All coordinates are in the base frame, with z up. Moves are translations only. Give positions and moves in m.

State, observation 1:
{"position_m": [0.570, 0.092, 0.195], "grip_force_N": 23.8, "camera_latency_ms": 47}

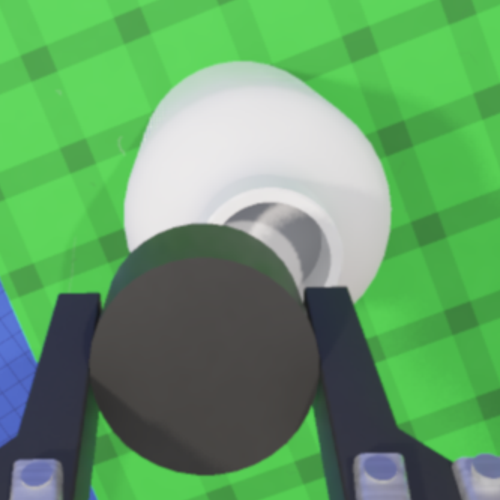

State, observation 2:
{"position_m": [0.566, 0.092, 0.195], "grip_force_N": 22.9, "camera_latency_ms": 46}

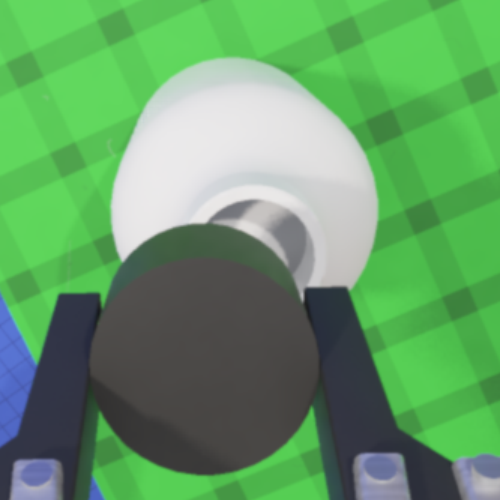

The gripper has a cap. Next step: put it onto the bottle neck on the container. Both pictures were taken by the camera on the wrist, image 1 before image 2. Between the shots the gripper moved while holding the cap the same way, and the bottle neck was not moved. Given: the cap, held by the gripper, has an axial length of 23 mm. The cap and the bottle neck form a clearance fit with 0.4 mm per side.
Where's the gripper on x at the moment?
0.566 m

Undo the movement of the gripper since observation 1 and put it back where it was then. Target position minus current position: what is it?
[0.004, 0.000, 0.000]

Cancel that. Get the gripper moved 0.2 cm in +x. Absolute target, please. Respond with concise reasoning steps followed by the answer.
Now at [0.566, 0.092, 0.195]
Move by [0.002, 0.000, 0.000]
x: 0.566 + 0.002 = 0.568
y: 0.092 + 0.000 = 0.092
z: 0.195 + 0.000 = 0.195
Answer: [0.568, 0.092, 0.195]
